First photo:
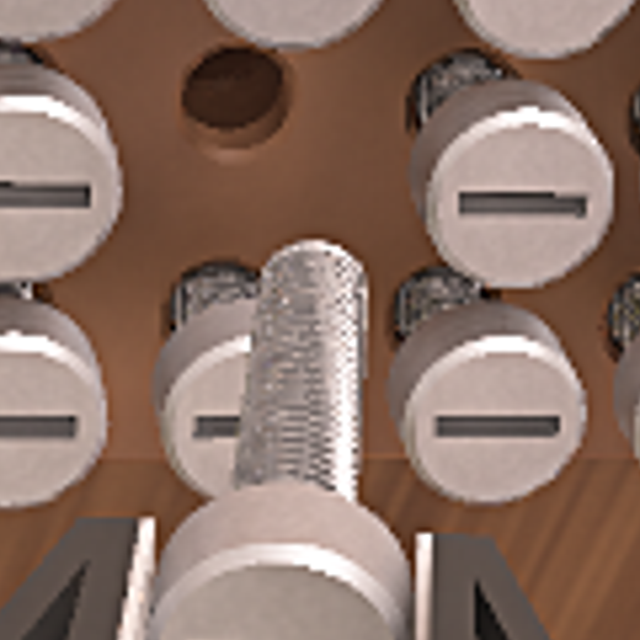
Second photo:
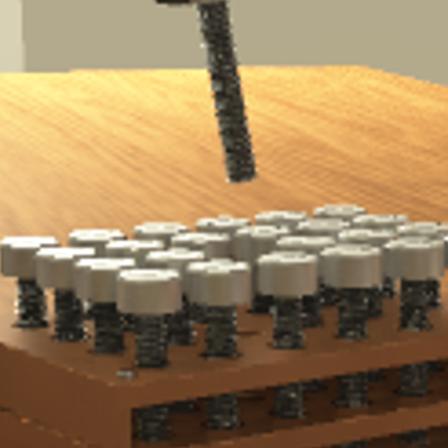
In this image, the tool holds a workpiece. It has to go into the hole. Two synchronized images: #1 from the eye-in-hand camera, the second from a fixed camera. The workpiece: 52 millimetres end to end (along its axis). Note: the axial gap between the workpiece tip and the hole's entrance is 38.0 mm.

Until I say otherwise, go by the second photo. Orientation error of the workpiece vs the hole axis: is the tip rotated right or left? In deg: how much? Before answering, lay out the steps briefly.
Tip at (242, 179)
30 mm back along its center line: (221, 57)
If it were straight, that would be at (240, 53)
The difference has a component of 19.9 px left
At about 4.18 px/mm, that's 19.9 / 4.18 = 4.8 mm
Its back end leans asin(4.8 / 30) = 9° that way, so its tip points right
Final answer: Right, 9 deg
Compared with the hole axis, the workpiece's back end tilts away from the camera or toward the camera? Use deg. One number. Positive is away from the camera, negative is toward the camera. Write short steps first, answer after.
If it were straight, the workpiece would be seen about 83° from end-on
It's seen about 76° from end-on
Its back end leans 83 - 76 = 7° toward the camera, so its tip points away from the camera
Final answer: -7
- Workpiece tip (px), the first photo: (313, 289)
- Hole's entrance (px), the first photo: (238, 102)
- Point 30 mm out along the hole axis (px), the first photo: (295, 244)
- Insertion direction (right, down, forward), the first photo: [-0.26, -0.43, 0.87]
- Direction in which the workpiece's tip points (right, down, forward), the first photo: [-0.06, -0.43, 0.90]
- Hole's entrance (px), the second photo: (244, 331)
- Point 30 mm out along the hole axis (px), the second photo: (242, 211)
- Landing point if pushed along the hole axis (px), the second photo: (244, 332)
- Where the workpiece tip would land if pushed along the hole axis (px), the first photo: (237, 103)
